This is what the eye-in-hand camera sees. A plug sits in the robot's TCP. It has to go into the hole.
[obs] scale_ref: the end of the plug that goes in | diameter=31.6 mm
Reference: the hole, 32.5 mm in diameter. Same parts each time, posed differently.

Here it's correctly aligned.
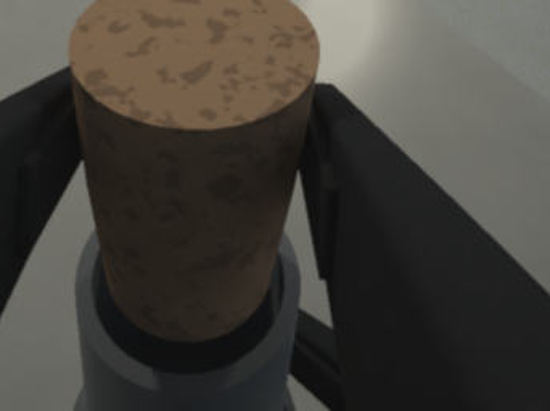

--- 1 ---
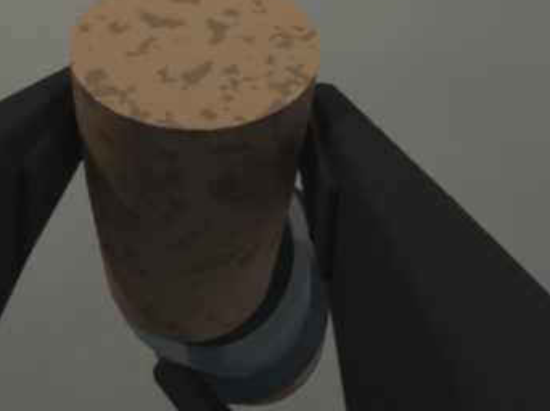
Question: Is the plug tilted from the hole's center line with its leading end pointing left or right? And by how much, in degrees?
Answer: left, 8 degrees
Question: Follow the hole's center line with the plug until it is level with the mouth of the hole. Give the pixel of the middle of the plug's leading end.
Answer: (200, 270)

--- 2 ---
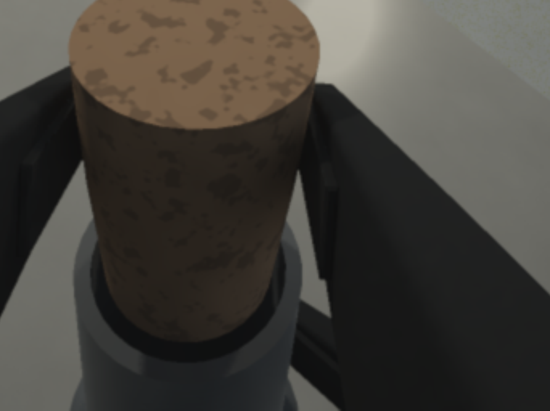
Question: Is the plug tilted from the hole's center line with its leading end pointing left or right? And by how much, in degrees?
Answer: 0 degrees
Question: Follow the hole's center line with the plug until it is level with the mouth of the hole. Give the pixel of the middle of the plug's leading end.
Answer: (189, 259)

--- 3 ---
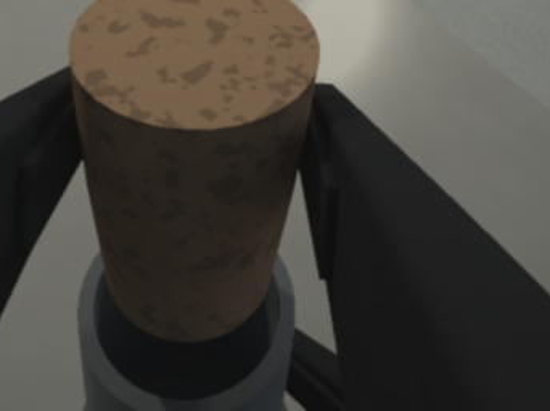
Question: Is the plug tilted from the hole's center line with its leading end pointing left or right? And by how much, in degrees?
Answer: 0 degrees
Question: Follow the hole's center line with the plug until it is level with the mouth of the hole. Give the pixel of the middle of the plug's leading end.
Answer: (188, 299)

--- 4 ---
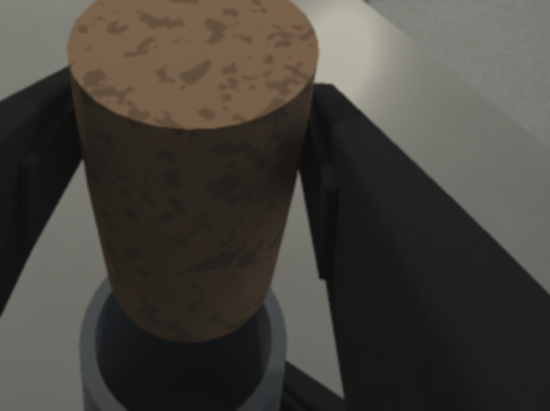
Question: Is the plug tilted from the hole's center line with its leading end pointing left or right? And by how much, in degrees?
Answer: right, 1 degree
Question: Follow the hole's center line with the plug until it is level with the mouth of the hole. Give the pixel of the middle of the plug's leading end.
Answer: (188, 342)

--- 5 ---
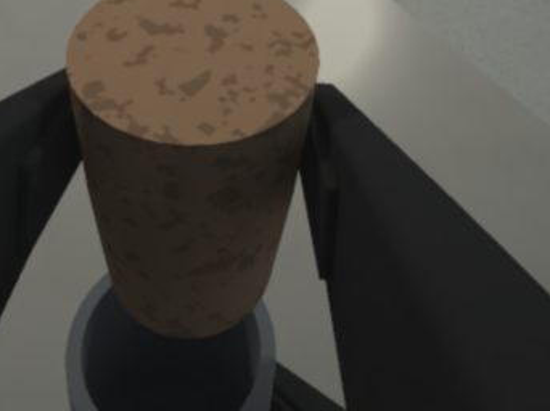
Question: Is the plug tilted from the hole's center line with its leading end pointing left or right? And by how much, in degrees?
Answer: right, 1 degree
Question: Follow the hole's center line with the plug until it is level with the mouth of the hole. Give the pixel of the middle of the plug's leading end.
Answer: (188, 331)

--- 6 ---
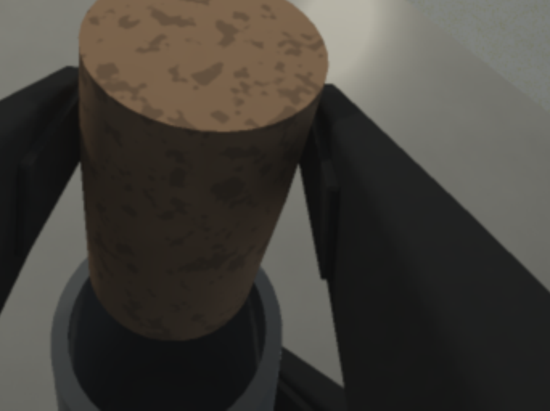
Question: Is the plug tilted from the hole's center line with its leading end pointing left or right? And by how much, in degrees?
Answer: left, 5 degrees
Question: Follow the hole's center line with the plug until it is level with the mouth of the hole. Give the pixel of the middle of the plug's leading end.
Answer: (172, 288)

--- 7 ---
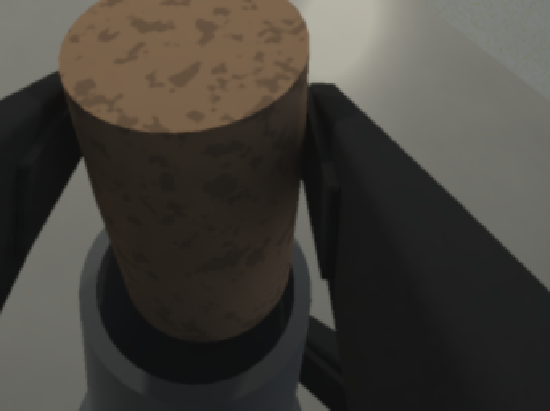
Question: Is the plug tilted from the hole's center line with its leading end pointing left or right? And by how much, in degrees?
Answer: right, 6 degrees
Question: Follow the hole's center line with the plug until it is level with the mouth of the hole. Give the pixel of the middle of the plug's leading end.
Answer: (207, 263)
